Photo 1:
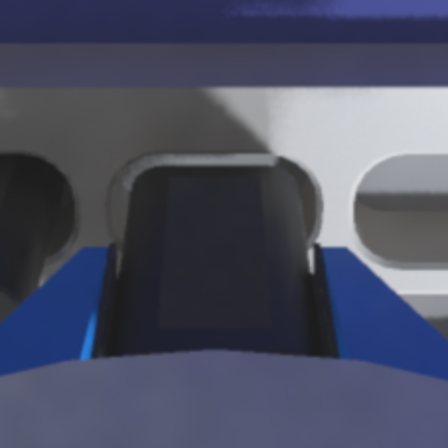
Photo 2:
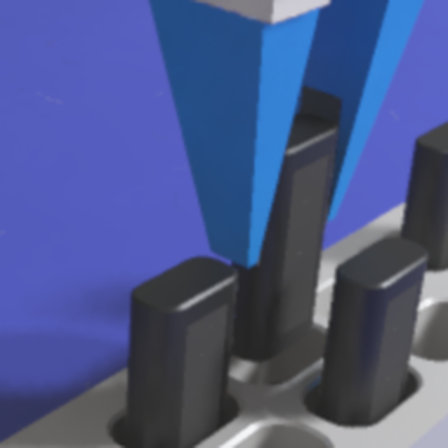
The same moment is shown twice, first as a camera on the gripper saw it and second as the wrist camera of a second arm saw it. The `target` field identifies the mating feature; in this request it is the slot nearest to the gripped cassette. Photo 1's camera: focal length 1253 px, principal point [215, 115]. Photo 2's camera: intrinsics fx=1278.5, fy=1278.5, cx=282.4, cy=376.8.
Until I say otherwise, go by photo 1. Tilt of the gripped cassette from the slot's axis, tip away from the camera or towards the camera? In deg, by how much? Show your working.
If it were straight, the gripped cassette would be seen about 26° from end-on
It's seen about 26° from end-on
Its back end leans 26 - 26 = 0°
Final answer: 0°
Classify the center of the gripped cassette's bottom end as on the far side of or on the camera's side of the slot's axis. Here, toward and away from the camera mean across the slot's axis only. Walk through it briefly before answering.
Photo 1: tip at [215, 200], slot at [214, 211]
Photo 2: tip at [268, 338], slot at [277, 349]
Let g be the gap along the axis, d the offset away from photo 1's camera, and s the offset to the right in photo 1
s ≈ 0.1 mm
In photo 1 it looks -1.5 mm out along the axis: 0.44 g + 0.9 d = -1.5
In photo 2 it looks 2.3 mm out along the axis: 0.85 g - 0.28 d + 0.45 s = 2.3
Solving: g = 1.8 mm, d = -2.6 mm
Final answer: camera's side
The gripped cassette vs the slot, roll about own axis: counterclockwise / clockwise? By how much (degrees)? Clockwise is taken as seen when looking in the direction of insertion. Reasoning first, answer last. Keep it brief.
Across its tip, its midline runs from [134, 200] to [295, 200]
Matched to the slot, that would run from [134, 200] to [295, 200]
So it's rolled about 0°
Final answer: 0°
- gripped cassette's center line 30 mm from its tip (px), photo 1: [215, 309]
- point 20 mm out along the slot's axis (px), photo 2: [285, 270]
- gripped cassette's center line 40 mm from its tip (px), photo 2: [286, 172]
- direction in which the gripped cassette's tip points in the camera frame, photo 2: [-0.10, 0.83, 0.55]
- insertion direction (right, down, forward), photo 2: [-0.10, 0.83, 0.55]
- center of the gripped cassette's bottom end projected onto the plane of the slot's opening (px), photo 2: [268, 344]
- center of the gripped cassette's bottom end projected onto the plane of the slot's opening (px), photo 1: [215, 195]
